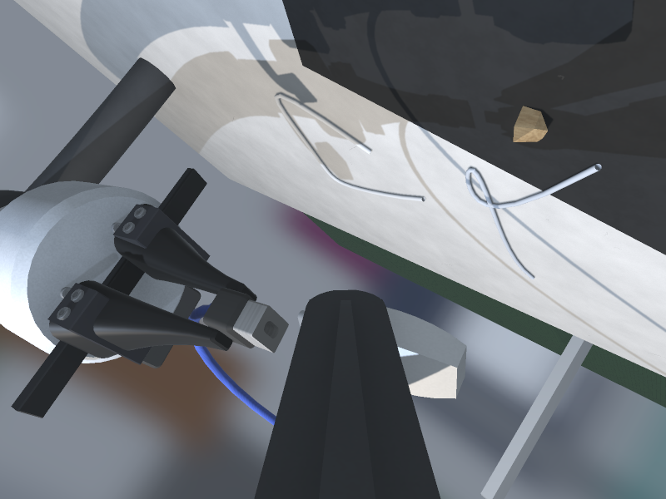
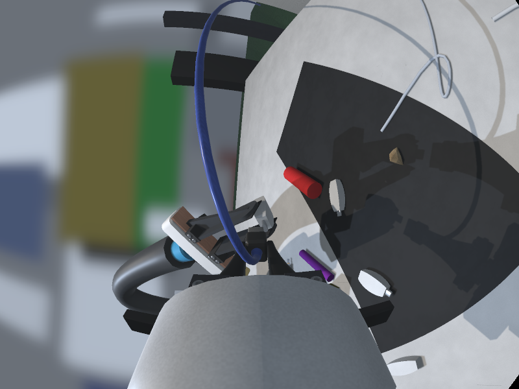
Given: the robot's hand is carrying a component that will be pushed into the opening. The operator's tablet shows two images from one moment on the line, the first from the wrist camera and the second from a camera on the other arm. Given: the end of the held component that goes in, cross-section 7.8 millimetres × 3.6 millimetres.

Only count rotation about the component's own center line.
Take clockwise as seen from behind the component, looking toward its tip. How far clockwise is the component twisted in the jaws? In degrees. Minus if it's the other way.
-15
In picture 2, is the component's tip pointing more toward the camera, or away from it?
Toward
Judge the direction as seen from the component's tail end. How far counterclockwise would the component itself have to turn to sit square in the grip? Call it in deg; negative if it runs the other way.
-15
